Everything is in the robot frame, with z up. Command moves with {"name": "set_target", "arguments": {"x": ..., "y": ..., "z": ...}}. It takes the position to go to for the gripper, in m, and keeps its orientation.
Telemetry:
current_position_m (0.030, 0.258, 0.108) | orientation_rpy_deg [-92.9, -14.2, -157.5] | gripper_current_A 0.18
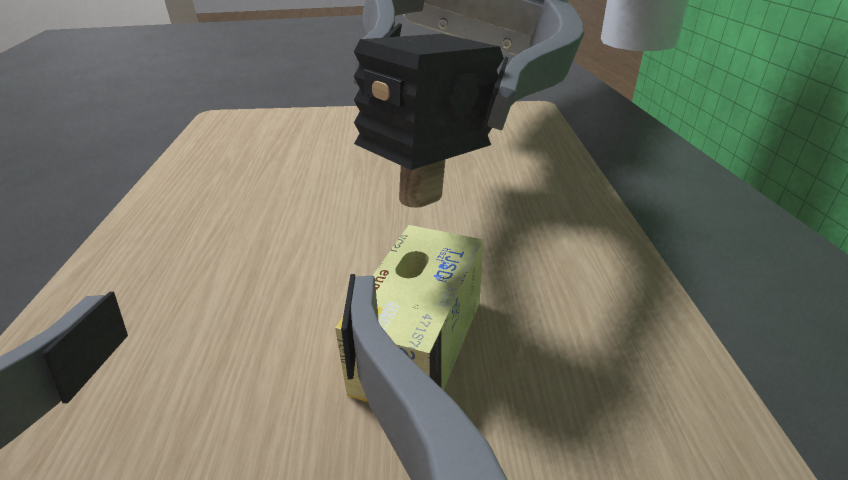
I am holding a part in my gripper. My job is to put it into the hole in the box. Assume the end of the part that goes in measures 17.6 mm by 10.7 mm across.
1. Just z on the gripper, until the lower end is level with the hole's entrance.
{"name": "set_target", "arguments": {"x": 0.030, "y": 0.258, "z": 0.077}}
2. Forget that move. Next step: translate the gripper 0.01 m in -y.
{"name": "set_target", "arguments": {"x": 0.030, "y": 0.248, "z": 0.108}}
